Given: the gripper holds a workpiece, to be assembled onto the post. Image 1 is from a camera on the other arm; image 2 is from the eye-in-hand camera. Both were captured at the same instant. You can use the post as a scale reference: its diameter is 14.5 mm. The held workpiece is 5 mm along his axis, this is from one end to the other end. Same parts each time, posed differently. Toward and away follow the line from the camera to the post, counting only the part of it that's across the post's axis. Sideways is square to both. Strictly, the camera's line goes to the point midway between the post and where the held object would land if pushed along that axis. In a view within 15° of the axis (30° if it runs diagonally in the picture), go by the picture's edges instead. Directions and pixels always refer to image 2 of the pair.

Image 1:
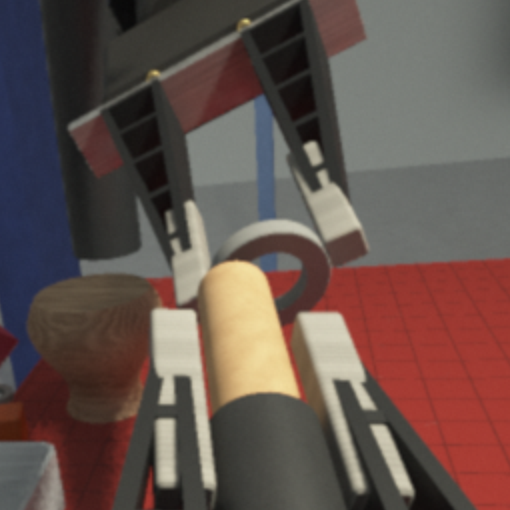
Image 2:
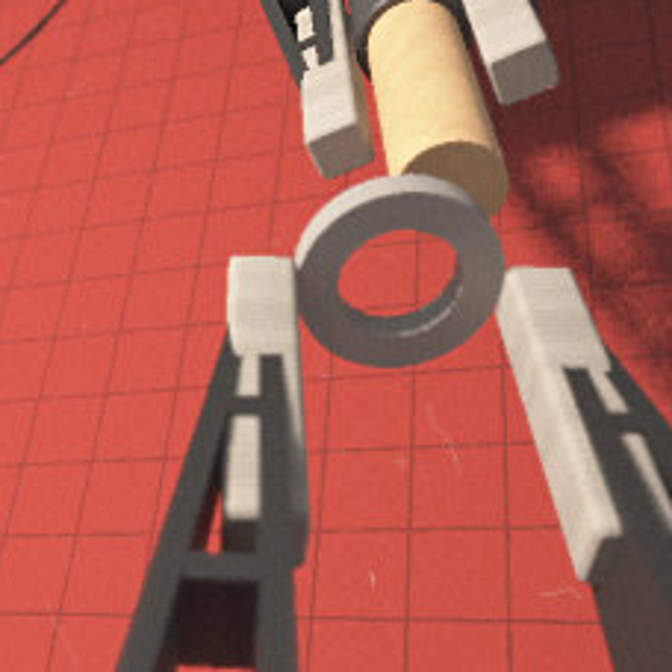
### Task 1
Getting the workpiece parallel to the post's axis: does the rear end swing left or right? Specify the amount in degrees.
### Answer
Left, 5 degrees
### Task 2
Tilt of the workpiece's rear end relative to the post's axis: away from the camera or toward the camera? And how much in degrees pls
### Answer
Toward, 4 degrees
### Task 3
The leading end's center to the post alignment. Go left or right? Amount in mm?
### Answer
Right, 8.8 mm
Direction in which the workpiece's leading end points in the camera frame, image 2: [-0.01, -0.60, 0.80]

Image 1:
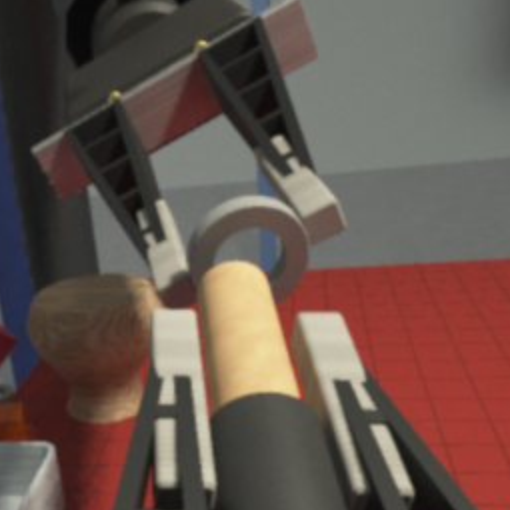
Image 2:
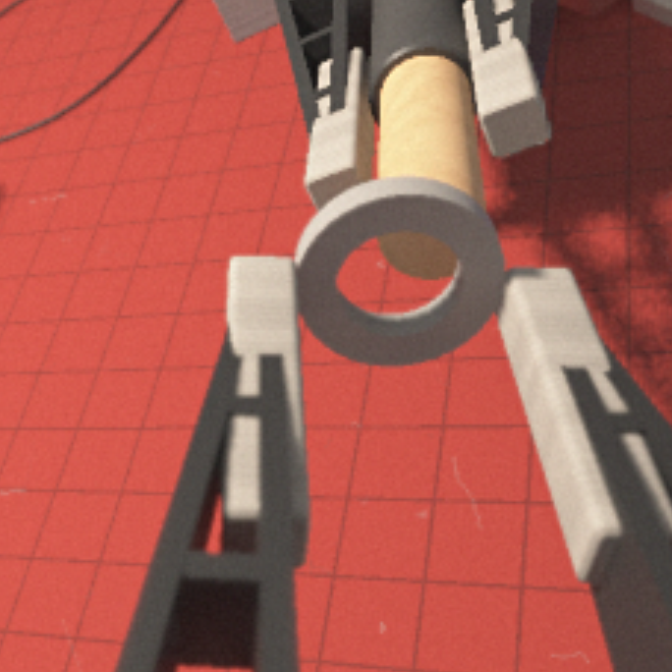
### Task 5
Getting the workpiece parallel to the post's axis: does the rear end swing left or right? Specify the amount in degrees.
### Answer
Left, 6 degrees
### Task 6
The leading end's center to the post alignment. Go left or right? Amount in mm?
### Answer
Right, 4.9 mm
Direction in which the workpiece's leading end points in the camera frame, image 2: [0.05, -0.63, 0.78]

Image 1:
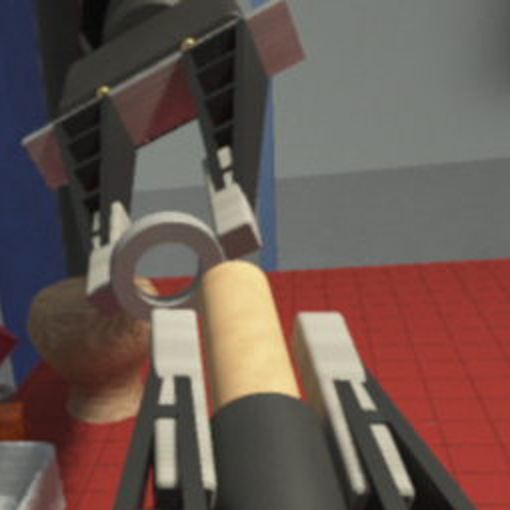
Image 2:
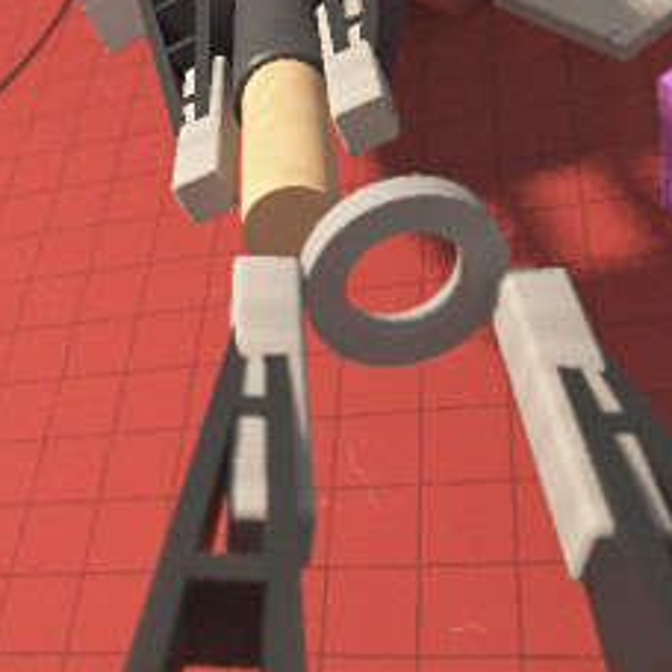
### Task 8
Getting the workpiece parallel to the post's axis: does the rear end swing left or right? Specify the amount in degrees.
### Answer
Left, 8 degrees
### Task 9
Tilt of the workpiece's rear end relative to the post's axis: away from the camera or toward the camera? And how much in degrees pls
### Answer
Away, 2 degrees
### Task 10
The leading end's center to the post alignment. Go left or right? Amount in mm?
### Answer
Left, 13.0 mm
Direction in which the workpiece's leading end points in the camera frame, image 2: [-0.09, -0.63, 0.77]

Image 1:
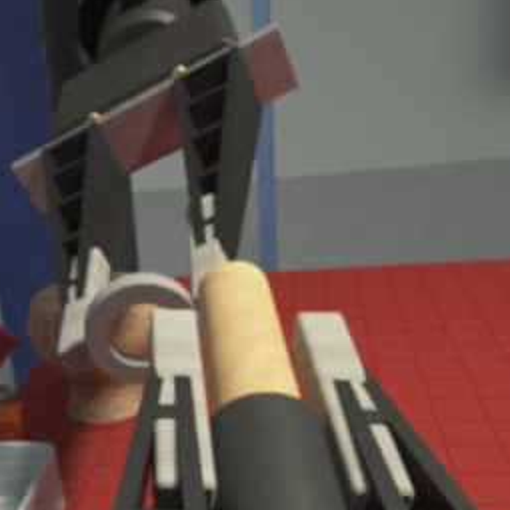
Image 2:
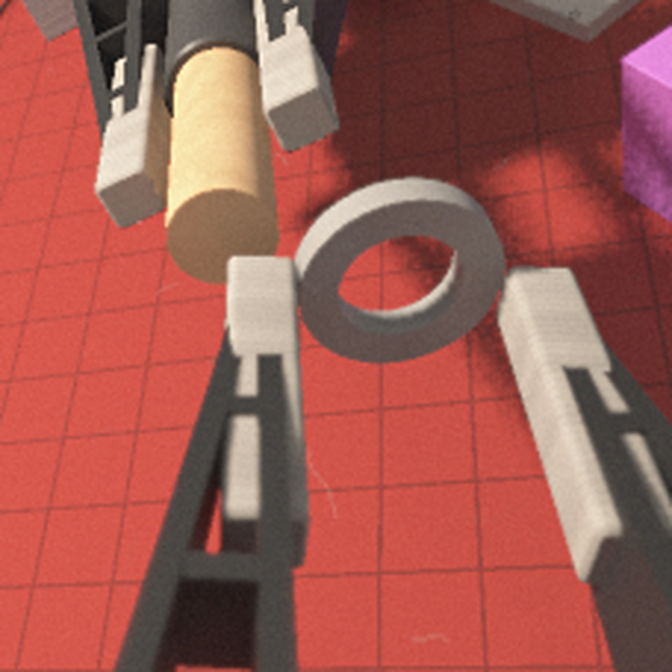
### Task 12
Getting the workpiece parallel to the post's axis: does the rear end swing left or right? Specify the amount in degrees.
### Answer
Left, 5 degrees
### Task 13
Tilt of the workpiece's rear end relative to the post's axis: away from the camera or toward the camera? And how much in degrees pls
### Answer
Away, 4 degrees
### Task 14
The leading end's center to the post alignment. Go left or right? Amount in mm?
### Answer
Left, 20.9 mm
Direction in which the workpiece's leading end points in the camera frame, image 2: [-0.08, -0.68, 0.73]

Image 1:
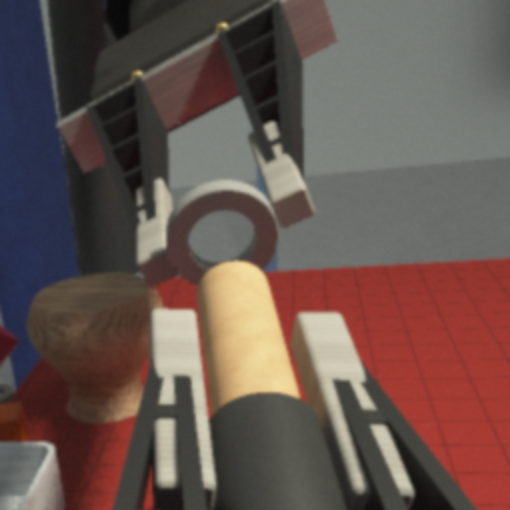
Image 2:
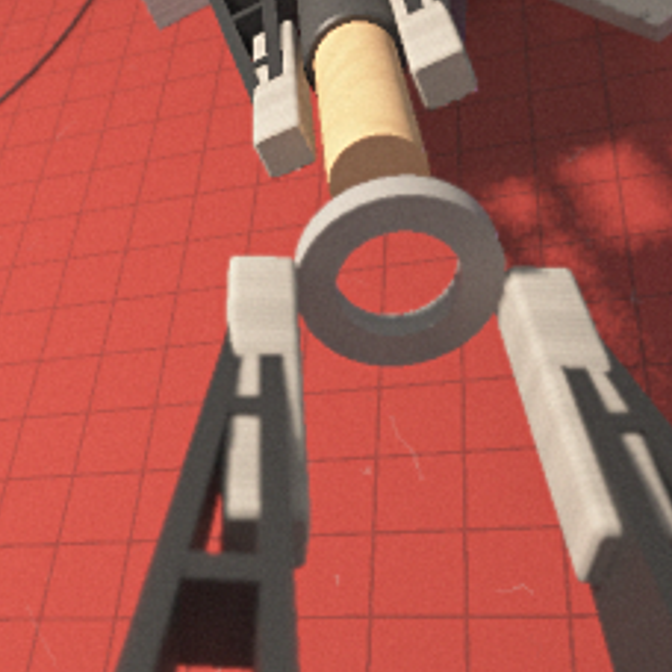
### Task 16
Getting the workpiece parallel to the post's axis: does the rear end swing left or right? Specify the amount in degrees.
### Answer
0 degrees
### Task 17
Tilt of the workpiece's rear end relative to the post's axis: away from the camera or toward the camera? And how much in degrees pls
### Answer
0 degrees
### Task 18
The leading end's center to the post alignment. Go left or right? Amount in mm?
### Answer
0.0 mm
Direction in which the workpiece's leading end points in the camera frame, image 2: [0.05, -0.63, 0.78]

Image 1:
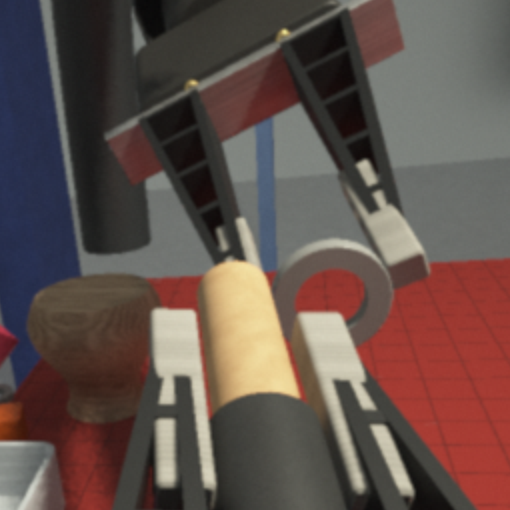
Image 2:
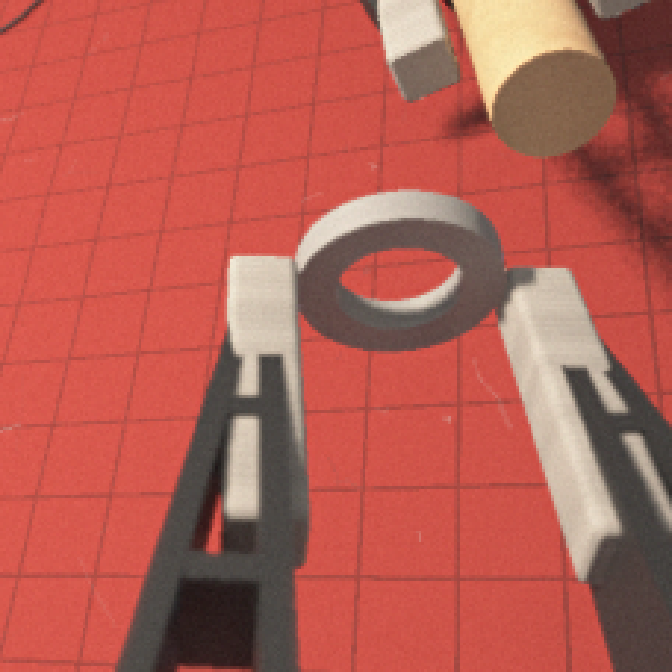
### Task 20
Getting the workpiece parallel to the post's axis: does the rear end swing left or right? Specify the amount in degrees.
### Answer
Right, 4 degrees
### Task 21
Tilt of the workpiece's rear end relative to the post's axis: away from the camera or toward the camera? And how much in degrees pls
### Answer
Away, 11 degrees
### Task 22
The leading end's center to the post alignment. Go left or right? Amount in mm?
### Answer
Right, 22.7 mm
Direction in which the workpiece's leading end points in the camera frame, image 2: [0.05, -0.82, 0.58]
